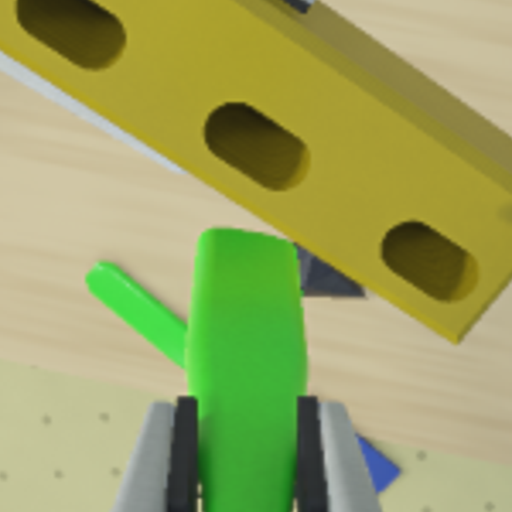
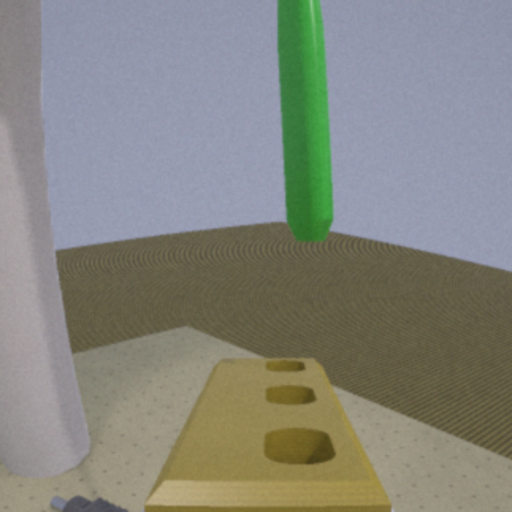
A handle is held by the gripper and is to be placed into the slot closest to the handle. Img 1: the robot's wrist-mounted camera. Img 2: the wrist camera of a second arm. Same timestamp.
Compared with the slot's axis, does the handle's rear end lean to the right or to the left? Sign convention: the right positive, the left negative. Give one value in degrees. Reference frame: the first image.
-1

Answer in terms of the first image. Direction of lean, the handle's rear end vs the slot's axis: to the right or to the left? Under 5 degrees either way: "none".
none

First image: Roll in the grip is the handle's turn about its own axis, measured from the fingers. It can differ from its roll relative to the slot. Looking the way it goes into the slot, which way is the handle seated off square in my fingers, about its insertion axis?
Clockwise

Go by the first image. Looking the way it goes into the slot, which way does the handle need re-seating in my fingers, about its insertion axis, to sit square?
Counterclockwise

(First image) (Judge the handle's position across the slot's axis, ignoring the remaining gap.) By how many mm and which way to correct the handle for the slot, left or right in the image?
2.5 mm right

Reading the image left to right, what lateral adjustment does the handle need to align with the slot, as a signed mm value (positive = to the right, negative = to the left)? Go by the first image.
+2.5 mm

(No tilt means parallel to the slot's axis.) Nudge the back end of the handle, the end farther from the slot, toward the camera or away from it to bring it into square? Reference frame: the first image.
Away from it

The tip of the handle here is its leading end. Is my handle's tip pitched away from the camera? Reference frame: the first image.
Yes.

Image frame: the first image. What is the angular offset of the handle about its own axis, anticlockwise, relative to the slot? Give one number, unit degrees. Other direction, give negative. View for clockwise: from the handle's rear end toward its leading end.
+25

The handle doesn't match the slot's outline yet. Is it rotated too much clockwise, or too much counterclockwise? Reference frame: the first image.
It's rotated too much counterclockwise.

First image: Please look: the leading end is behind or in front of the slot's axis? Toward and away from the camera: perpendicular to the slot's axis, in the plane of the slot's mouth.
behind
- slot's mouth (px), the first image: (257, 147)
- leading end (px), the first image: (247, 240)
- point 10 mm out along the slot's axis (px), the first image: (259, 169)
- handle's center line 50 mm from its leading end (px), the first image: (247, 407)
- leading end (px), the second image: (310, 241)
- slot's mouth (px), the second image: (290, 394)
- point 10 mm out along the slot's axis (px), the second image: (290, 342)
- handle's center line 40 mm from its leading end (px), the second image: (299, 34)
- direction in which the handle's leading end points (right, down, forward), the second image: [0.05, 0.97, 0.25]
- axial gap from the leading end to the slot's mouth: 29.2 mm
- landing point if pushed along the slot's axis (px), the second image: (309, 394)
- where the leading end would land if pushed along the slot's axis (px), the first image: (242, 164)
